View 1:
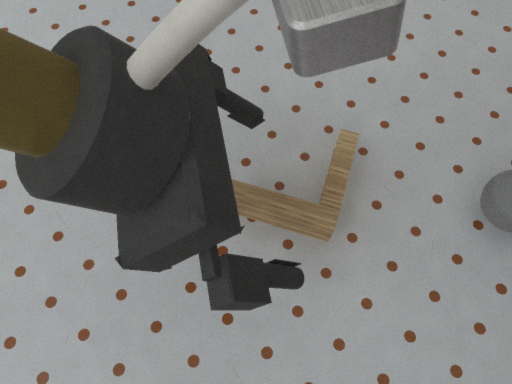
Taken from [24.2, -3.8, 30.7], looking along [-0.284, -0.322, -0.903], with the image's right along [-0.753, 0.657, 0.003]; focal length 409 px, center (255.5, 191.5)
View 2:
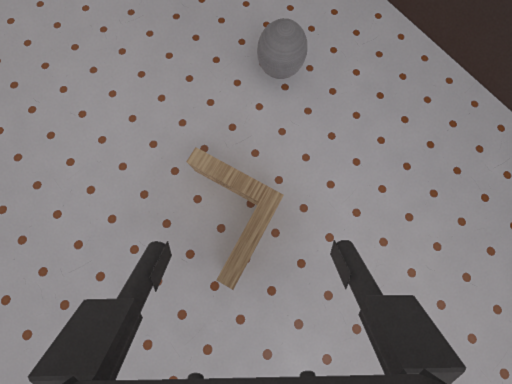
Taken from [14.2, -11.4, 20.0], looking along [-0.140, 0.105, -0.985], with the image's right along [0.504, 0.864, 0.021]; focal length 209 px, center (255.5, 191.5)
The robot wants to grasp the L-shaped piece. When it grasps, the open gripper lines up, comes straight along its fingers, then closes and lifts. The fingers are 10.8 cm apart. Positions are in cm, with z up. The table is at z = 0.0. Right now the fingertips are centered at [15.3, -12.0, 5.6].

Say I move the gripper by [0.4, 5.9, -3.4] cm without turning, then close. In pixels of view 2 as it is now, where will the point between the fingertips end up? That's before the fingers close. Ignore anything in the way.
[313, 212]

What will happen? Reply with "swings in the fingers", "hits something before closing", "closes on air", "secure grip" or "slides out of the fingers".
hits something before closing

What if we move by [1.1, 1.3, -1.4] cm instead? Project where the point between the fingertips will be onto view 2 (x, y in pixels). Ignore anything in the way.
[274, 249]

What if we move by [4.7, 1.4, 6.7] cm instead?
[359, 372]
